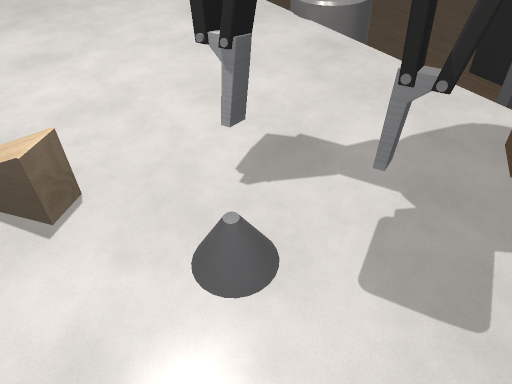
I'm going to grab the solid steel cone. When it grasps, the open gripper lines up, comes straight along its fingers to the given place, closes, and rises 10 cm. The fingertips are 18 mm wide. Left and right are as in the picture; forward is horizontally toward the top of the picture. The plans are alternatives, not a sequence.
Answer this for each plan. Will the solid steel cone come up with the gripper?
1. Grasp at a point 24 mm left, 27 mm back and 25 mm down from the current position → No.
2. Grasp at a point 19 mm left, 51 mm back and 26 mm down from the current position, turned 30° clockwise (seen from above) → No.
